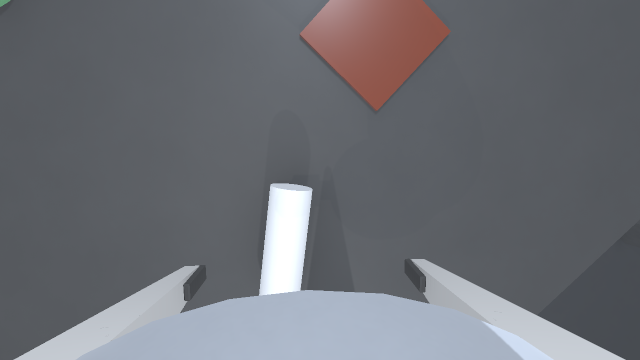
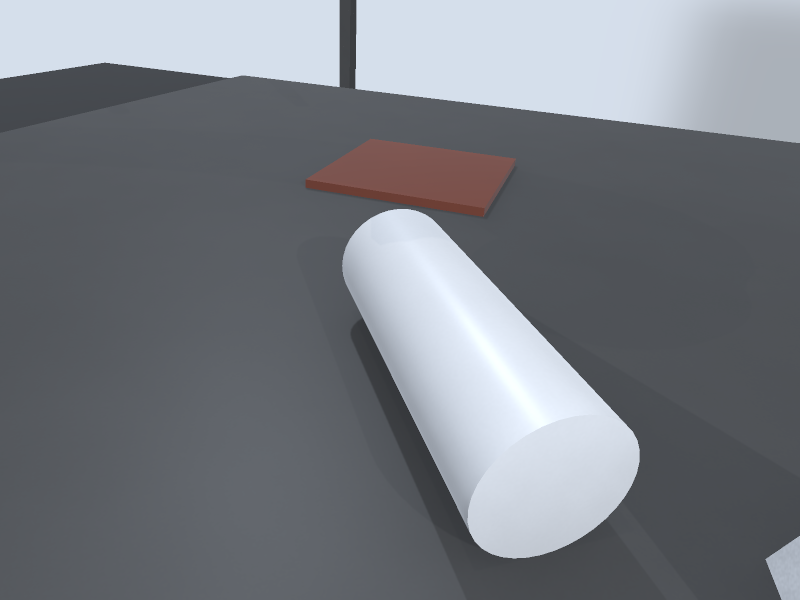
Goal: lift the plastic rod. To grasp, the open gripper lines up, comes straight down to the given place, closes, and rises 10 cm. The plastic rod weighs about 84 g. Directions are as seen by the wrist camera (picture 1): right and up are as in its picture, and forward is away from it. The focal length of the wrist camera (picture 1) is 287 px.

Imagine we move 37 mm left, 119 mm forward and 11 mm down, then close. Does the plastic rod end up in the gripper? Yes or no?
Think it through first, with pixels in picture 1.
Open fingertips: (218, 239) and (318, 236)
Their height above the table: 19 mm
Way in: clear.
The fingers overlap it by 15 mm from their tips.
Width at the pads: 34 mm
Once gripped, the pads press on it about 10° from head-on.
Weight: about 84 g
Center of mass: (285, 244), 7 mm horizontally from the middle of where it's gripped
The pads can hold that.
Answer: Yes

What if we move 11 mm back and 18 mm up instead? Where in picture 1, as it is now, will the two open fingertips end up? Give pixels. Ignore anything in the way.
(194, 233) and (412, 227)

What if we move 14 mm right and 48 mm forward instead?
(262, 245) and (403, 241)

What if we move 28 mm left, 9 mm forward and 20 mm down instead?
(150, 309) and (336, 302)

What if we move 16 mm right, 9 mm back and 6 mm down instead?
(238, 293) and (450, 286)
